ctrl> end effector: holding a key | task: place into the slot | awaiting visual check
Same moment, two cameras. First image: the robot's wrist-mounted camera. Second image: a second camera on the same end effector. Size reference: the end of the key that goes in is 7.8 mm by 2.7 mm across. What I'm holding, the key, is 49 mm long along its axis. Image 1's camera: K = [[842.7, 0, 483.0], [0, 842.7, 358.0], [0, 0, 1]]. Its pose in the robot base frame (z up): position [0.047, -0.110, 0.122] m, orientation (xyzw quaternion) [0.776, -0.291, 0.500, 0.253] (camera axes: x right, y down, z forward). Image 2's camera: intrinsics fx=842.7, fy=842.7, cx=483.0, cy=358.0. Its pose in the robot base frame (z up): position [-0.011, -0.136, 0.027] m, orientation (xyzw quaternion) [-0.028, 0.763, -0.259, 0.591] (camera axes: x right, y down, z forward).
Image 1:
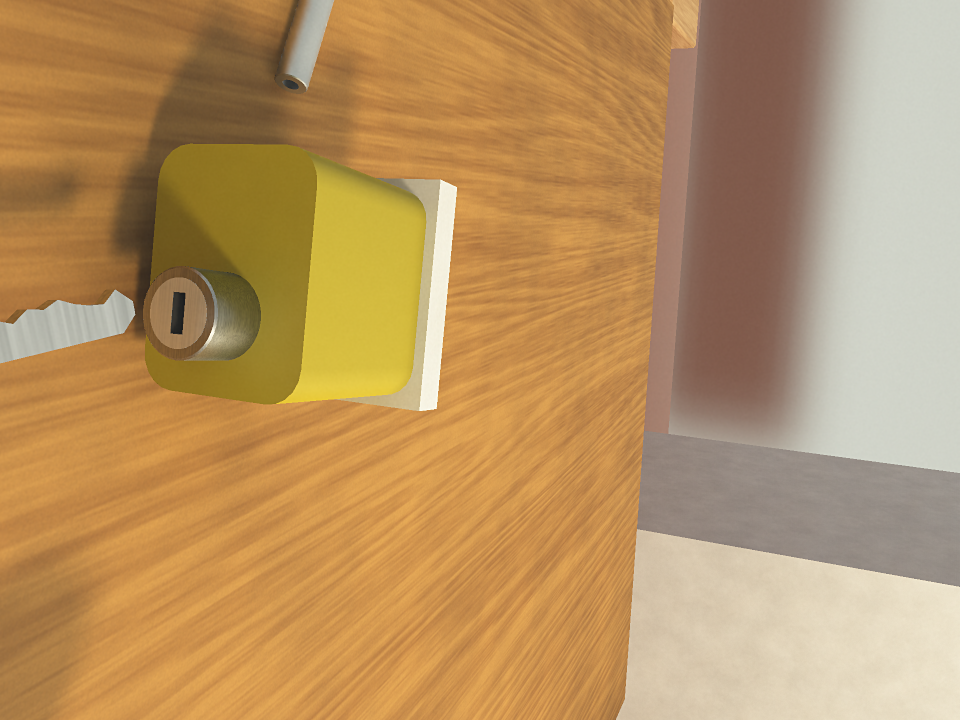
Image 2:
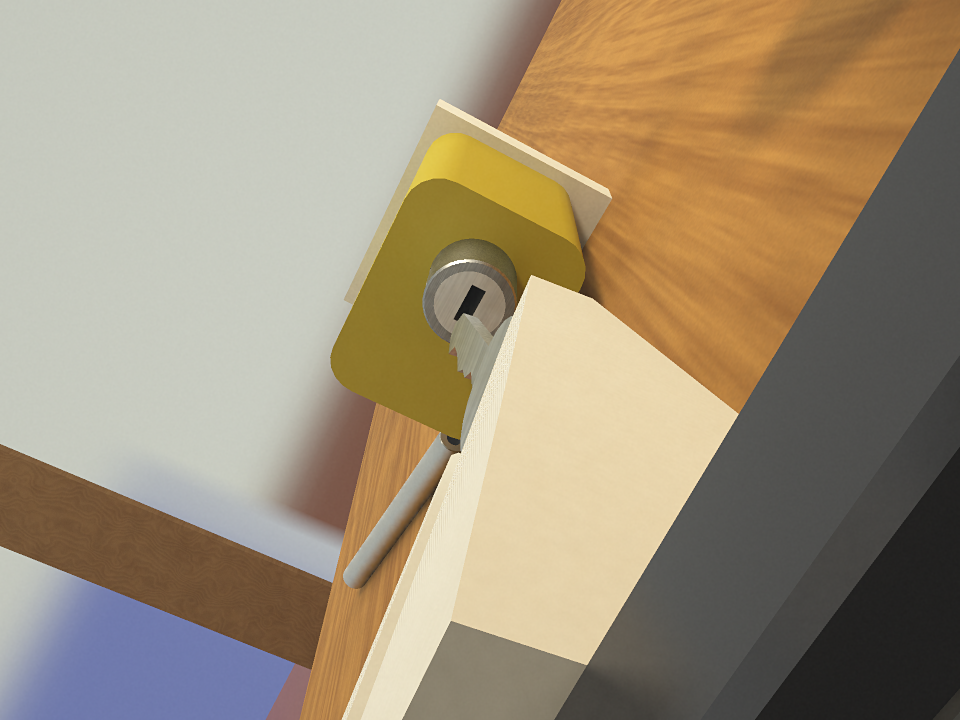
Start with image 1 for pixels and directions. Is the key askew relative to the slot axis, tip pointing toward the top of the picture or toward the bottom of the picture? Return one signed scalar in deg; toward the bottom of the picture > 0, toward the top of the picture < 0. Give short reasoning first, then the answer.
Tip at [129, 307]
20 mm back along its center line: [21, 331]
If it were straight, that would be at [29, 300]
The difference has a component of 31.5 px toward the bottom of the picture
At about 6.44 px/mm, that's 31.5 / 6.44 = 4.9 mm
Its back end leans asin(4.9 / 20) = 14° that way, so its tip points toward the top of the picture
Answer: -14

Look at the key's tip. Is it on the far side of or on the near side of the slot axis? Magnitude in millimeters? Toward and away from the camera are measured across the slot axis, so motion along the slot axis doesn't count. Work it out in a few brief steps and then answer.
Image 1: tip at [129, 307], slot at [178, 313]
Image 2: tip at [460, 332], slot at [469, 305]
Let g be the gap along the axis, d the offset away from image 1's camera, and s the offset downward in image 1
s ≈ -0.3 mm
In image 1 it looks 8.2 mm out along the axis: 0.67 g + 0.74 d = 8.2
In image 2 it looks -1.0 mm across the axis (right is positive): 0.95 d + 0.31 s = -1.0
Solving: g = 13.3 mm, d = -1.0 mm
Answer: Near side, 1.0 mm

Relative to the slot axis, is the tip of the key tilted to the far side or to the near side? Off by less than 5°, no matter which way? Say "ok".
Near side

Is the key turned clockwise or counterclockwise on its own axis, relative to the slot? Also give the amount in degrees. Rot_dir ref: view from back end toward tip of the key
Counterclockwise, 6°

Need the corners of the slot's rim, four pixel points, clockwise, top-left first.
[173, 291], [185, 292], [182, 334], [170, 333]

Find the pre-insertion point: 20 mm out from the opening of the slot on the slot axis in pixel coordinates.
[94, 307]

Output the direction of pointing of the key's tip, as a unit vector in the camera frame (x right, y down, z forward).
[0.49, -0.23, 0.84]

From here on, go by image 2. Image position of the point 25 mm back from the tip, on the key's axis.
[486, 371]

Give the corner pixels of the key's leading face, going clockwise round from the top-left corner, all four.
[455, 323], [469, 328], [465, 340], [450, 336]

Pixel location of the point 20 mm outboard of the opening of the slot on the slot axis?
[463, 348]

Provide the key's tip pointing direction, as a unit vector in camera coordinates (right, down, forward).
[-0.18, -0.26, 0.95]

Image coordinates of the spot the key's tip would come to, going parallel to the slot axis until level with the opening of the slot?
[464, 304]

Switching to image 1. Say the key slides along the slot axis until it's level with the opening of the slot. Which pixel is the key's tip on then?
[182, 311]
